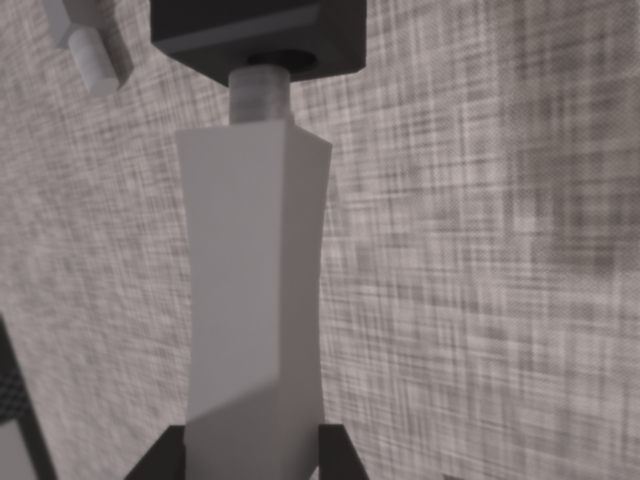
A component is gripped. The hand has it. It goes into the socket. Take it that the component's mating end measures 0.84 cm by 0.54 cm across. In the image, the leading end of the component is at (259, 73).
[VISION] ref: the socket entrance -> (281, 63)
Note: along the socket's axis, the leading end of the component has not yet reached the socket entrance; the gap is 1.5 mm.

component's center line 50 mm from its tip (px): (258, 438)
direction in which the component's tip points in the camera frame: [0.01, -1.00, -0.06]
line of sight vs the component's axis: 70°
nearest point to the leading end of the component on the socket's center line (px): (281, 75)
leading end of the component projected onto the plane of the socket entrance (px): (259, 62)
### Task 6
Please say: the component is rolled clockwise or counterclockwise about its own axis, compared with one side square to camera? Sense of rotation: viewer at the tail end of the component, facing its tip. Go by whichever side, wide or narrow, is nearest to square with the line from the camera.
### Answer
counterclockwise
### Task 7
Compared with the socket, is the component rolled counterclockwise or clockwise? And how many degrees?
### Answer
0°
